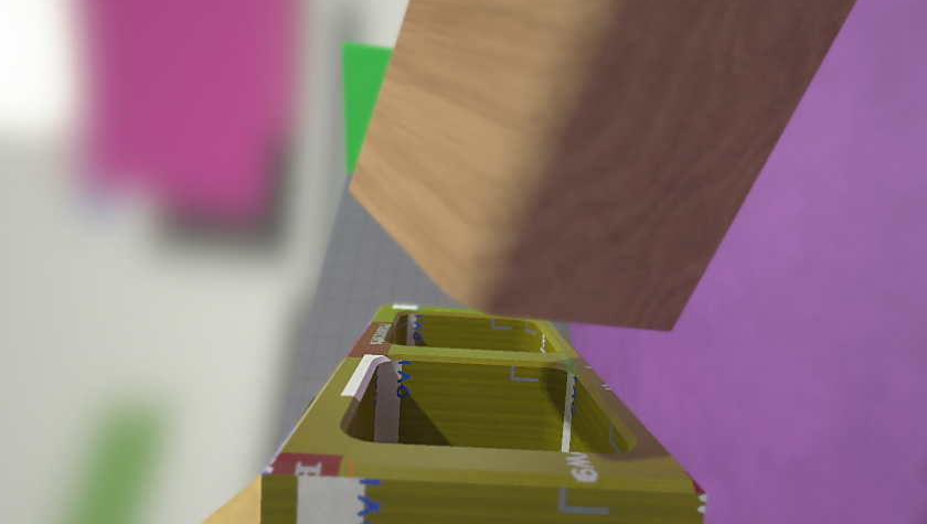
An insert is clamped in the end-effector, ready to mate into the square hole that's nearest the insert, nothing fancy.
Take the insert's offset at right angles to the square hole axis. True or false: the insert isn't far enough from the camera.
True

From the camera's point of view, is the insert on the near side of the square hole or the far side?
The near side.

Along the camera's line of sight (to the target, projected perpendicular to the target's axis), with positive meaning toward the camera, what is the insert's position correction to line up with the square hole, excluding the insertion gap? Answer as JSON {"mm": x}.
{"mm": -11.1}

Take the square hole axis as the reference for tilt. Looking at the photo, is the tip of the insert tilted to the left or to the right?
To the left.

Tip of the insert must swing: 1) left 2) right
2

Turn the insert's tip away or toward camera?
toward

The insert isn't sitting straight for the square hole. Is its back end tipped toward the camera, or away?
Toward

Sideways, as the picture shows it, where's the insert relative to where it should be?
Too far right
